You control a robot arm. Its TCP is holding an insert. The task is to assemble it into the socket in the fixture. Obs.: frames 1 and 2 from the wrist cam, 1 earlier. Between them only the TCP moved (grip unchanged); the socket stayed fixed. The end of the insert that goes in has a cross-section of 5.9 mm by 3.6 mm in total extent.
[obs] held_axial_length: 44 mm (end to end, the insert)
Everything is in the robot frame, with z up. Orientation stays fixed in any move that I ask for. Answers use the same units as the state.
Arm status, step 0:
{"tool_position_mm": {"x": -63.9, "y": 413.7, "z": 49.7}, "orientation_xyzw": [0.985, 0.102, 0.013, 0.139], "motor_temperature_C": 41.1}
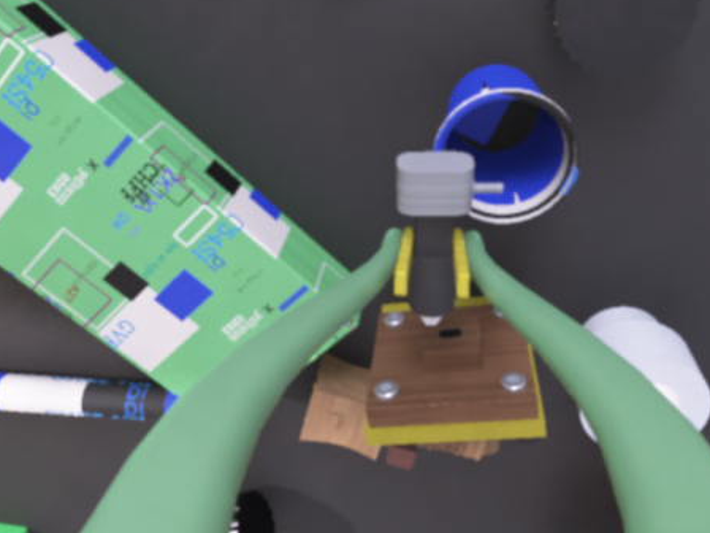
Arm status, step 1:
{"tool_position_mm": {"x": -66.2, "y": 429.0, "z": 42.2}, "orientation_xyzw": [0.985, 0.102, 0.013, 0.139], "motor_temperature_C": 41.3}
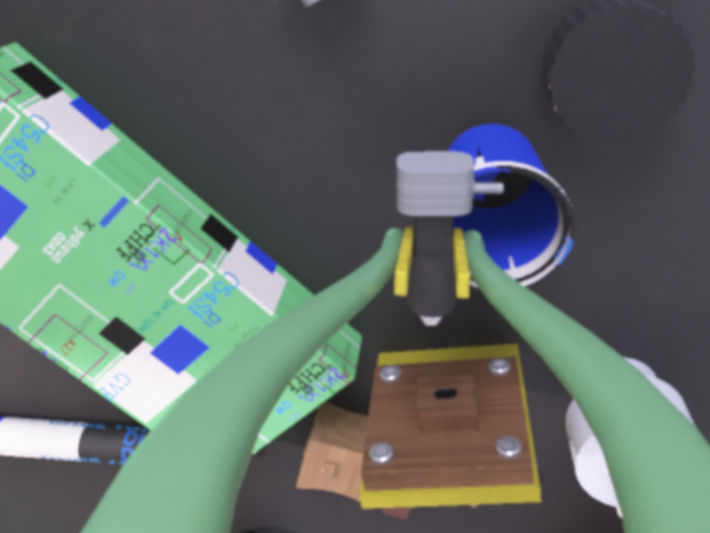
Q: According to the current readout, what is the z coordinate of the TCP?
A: 42.2
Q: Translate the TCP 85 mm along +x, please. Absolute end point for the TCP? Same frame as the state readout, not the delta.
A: {"x": 18.8, "y": 429.0, "z": 42.2}
